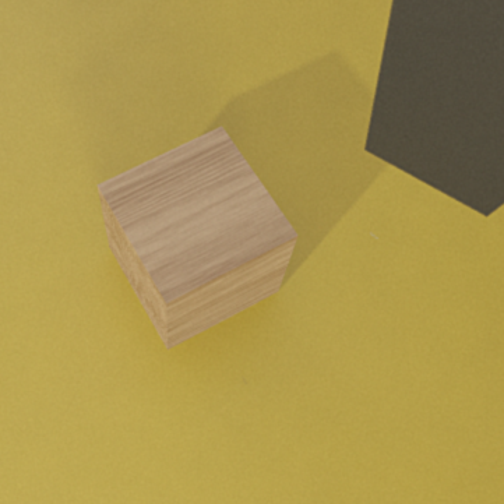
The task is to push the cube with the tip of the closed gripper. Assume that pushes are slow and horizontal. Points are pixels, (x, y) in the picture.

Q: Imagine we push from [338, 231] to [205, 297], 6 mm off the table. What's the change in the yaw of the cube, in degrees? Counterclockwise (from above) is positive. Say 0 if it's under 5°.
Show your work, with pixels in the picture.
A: In the picture, it goes mostly left.
The center of mass is at [193, 241]. Projected to the push's height, it's at [192, 262].
The push's line passes below the center of mass.
Pushing left, below the center of mass, turns it clockwise.
Answer: -52
